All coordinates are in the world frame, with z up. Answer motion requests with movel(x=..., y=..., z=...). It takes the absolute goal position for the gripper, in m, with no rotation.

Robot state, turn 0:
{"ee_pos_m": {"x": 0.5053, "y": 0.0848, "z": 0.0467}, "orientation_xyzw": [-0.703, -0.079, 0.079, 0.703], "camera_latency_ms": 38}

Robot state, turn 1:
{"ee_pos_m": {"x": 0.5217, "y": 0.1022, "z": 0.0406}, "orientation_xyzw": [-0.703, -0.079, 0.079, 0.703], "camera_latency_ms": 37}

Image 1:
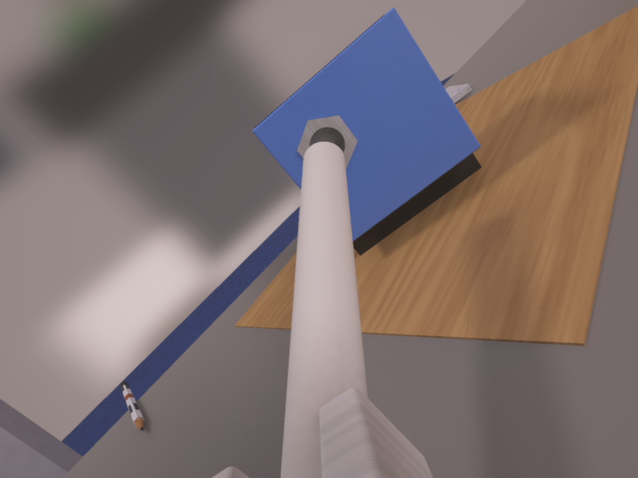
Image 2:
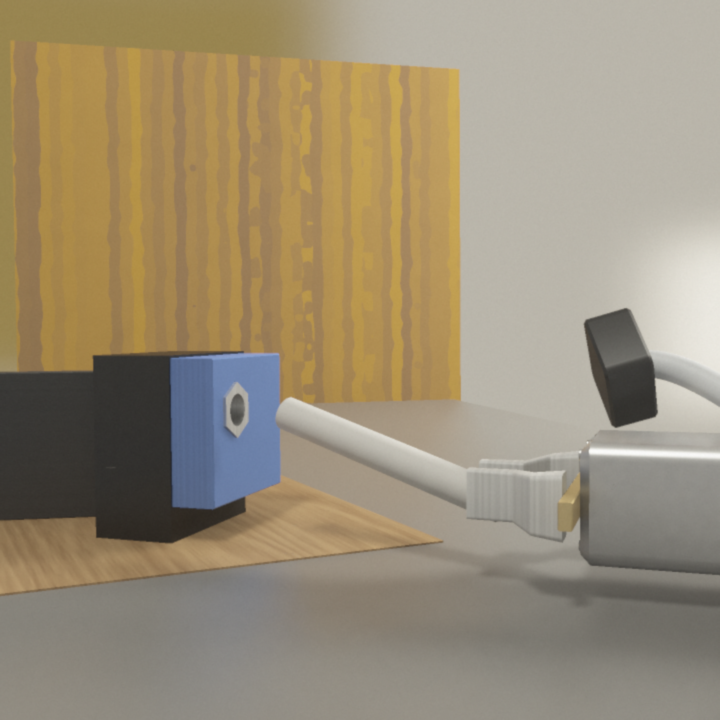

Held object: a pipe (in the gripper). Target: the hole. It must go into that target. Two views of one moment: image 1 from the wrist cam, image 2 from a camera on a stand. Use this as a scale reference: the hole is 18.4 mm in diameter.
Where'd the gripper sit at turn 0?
{"x": 0.5053, "y": 0.0848, "z": 0.0467}
